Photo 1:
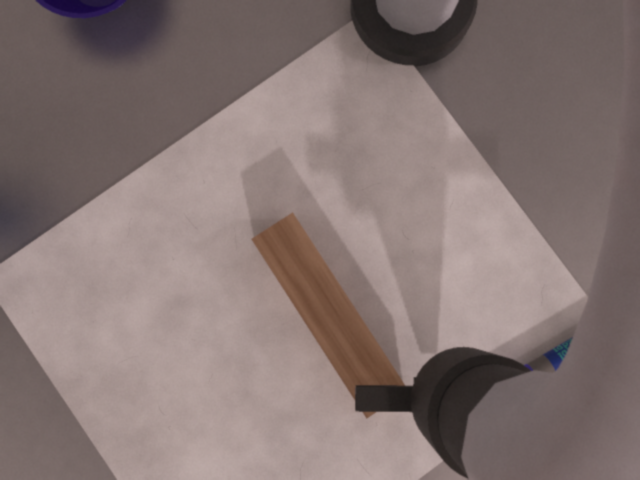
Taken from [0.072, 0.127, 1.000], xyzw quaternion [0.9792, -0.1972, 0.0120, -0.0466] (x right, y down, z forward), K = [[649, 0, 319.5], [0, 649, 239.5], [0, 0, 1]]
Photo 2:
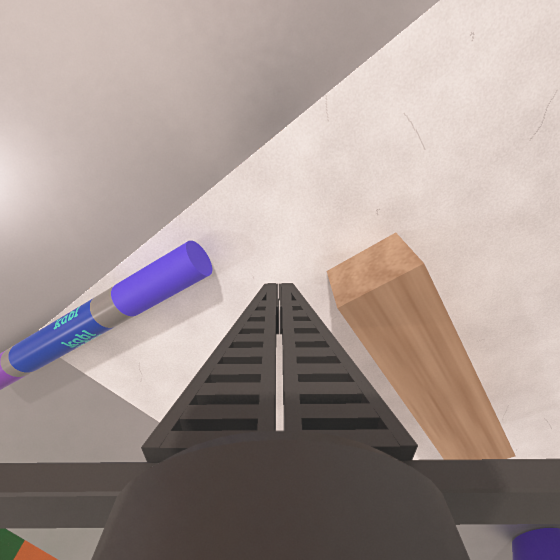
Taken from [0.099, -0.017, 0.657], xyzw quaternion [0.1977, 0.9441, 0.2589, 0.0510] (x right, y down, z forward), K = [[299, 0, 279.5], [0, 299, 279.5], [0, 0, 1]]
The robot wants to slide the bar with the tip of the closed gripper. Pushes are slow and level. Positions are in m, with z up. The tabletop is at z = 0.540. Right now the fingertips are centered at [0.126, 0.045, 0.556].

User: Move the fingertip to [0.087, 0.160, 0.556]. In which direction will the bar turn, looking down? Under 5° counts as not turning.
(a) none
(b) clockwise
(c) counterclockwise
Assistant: a

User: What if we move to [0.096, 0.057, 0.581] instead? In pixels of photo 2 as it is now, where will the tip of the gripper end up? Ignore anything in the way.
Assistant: [375, 337]

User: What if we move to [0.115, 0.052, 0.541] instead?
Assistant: [306, 282]

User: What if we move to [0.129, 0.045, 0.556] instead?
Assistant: [271, 299]

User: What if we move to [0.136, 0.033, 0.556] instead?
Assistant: [242, 282]

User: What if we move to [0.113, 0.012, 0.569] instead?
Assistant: [275, 226]

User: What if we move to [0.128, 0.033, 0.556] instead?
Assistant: [260, 275]

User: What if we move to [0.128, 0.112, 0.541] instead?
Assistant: [323, 373]
